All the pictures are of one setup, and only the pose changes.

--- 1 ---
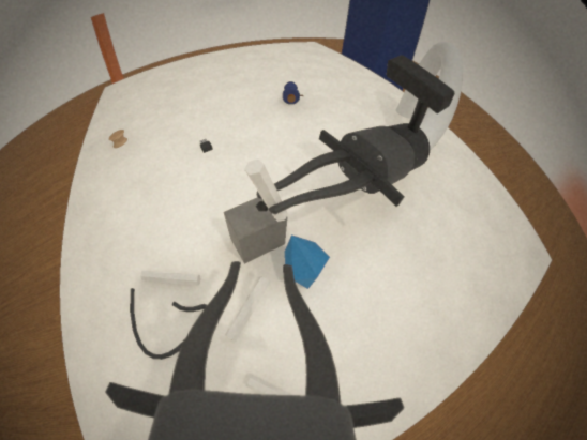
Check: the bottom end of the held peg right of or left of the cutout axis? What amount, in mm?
Right, 16.5 mm
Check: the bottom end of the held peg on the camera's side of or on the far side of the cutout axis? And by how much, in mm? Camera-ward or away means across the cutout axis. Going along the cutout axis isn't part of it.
Camera's side, 24.9 mm
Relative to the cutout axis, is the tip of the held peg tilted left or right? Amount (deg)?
Right, 16 degrees
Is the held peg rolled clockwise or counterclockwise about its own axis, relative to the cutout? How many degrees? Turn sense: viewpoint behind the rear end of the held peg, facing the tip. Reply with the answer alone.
Counterclockwise, 5 degrees
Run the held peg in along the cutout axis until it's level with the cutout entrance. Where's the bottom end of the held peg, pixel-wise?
(280, 227)

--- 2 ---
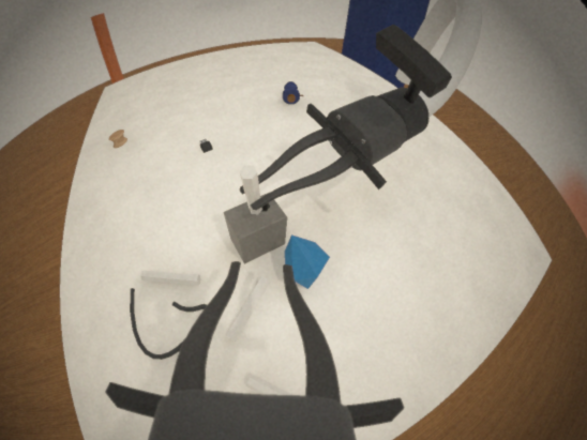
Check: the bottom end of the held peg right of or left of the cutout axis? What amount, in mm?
Left, 7.3 mm
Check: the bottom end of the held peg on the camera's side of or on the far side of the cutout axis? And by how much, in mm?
Camera's side, 4.1 mm
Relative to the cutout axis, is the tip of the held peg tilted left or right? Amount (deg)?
Right, 2 degrees
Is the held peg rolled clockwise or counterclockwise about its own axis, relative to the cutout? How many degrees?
Clockwise, 4 degrees
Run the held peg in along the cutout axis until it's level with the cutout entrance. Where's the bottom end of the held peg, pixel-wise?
(255, 210)

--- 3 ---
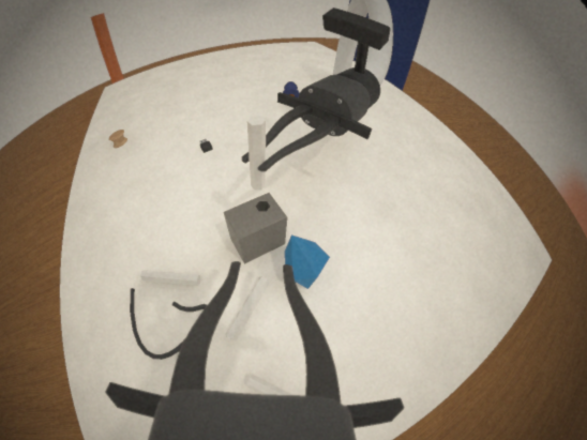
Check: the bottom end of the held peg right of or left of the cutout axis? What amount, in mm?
Left, 3.5 mm
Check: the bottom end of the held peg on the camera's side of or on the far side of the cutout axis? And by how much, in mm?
Far side, 3.1 mm
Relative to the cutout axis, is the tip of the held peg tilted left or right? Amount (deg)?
Left, 1 degree
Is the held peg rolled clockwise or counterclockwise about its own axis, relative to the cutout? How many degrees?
Counterclockwise, 7 degrees
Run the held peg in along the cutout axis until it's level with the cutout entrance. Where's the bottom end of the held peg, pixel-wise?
(259, 204)

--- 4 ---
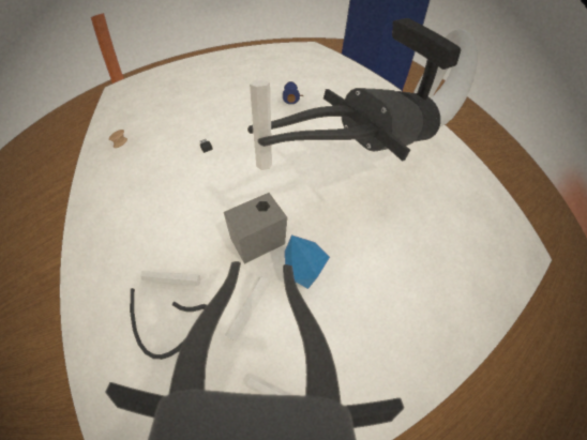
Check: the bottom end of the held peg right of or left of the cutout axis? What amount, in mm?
Right, 2.6 mm
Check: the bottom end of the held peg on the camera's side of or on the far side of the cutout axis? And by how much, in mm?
Camera's side, 2.3 mm
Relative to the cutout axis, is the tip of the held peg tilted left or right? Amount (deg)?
Right, 1 degree
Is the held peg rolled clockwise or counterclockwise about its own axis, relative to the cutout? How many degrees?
Counterclockwise, 14 degrees
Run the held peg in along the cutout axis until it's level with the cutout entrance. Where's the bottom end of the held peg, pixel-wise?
(265, 207)

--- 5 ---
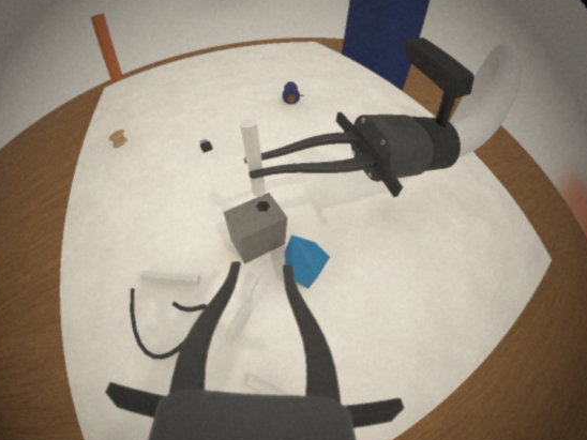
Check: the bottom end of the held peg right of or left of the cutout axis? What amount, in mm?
Left, 2.9 mm
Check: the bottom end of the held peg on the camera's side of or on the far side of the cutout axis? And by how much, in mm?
Camera's side, 2.1 mm
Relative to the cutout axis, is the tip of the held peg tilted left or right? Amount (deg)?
Right, 4 degrees
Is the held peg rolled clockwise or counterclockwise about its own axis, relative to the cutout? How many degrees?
Clockwise, 11 degrees
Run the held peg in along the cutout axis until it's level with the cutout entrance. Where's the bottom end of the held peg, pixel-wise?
(260, 208)

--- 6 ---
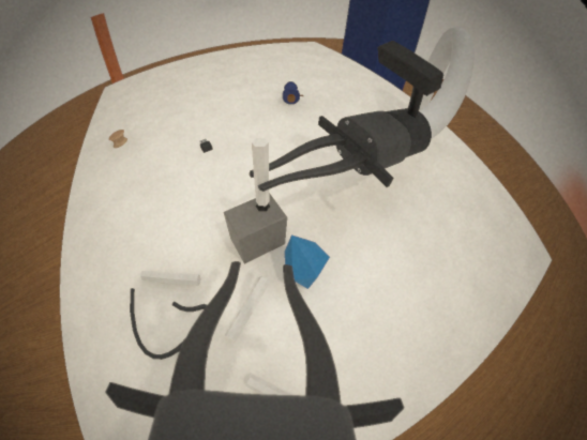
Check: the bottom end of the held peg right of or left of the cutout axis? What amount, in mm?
0.0 mm
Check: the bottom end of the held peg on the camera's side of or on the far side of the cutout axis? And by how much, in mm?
0.0 mm
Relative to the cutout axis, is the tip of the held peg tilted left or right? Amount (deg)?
0 degrees
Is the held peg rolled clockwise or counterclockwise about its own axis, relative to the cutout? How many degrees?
0 degrees
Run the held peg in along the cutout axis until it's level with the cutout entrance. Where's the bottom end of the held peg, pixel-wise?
(262, 206)
